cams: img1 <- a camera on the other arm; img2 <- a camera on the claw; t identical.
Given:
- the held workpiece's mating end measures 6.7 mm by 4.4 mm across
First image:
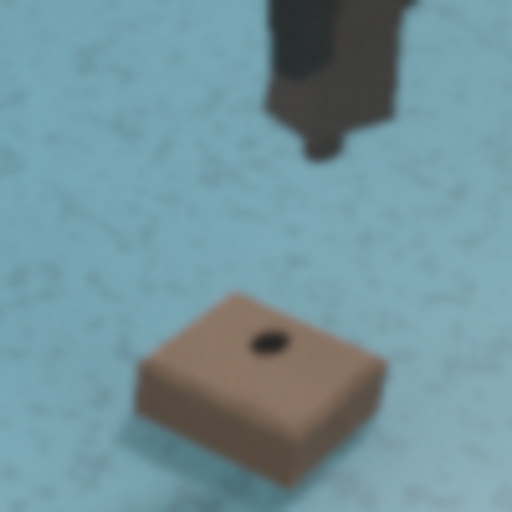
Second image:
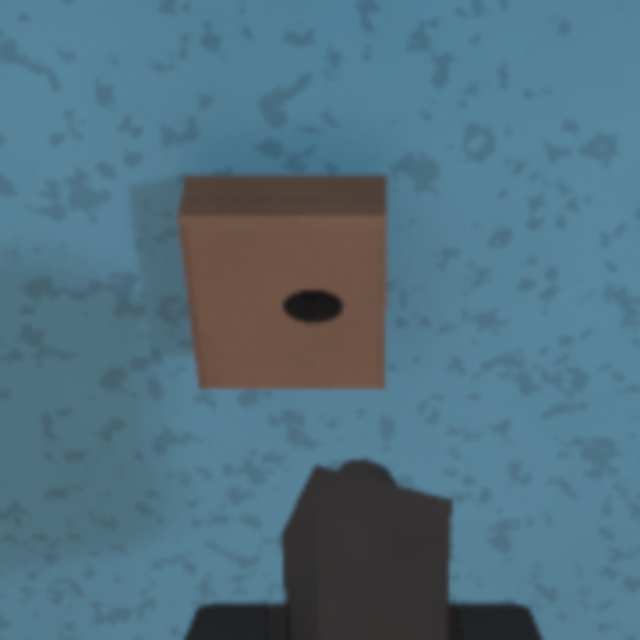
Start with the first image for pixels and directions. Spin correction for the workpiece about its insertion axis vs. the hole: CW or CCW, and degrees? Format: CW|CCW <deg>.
CCW 20

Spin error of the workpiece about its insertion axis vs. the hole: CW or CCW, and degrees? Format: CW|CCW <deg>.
CW 20

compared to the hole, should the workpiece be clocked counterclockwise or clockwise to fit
counterclockwise

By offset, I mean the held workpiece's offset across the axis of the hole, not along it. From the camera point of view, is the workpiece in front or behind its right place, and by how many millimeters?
Behind, 5.6 mm

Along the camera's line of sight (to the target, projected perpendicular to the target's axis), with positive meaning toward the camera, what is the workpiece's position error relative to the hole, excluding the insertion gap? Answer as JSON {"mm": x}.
{"mm": -5.6}

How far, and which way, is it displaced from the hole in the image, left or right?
3.4 mm right

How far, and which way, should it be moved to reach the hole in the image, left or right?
3.4 mm left
